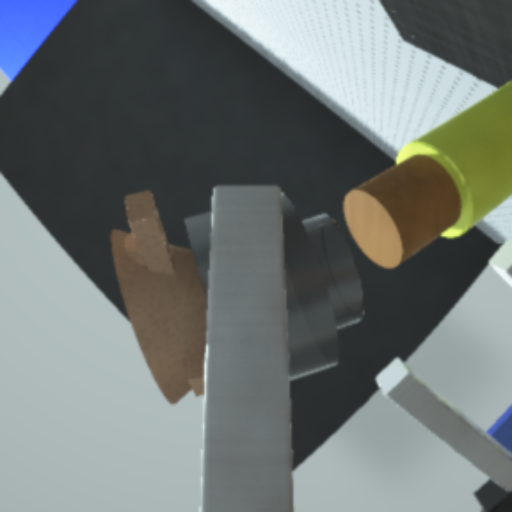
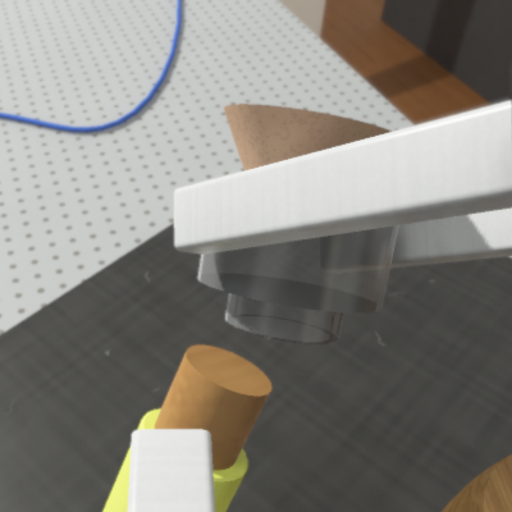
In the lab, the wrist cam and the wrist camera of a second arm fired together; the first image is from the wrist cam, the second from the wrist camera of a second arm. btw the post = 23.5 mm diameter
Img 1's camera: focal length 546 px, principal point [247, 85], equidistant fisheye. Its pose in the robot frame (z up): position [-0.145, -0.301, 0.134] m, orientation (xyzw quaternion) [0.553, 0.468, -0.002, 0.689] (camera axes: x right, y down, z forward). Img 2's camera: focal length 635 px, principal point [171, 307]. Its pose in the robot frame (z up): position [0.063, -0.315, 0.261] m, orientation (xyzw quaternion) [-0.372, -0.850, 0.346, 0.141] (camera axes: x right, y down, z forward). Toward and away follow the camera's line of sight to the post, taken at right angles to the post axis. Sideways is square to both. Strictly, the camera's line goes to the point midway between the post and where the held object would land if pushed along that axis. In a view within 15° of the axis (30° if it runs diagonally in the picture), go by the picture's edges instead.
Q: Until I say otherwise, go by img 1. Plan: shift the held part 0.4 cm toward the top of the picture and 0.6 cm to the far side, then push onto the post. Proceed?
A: No. Swing the held part's tail end 13 deg toward the bottom of the picture and 10 deg to the near side, pivoting on its leading end. Then make that move, and push it straight on.
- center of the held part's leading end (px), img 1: [341, 267]
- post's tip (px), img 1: [371, 229]
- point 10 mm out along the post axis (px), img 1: [342, 247]
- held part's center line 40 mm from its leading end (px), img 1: [178, 315]
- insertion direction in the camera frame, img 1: [0.85, -0.35, 0.40]
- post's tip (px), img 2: [228, 369]
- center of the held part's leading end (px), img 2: [281, 328]
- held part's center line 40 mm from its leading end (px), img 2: [310, 161]
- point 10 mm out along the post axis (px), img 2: [244, 335]
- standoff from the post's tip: 1.6 cm
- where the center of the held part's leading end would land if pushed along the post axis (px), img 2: [255, 381]
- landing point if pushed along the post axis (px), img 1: [389, 237]
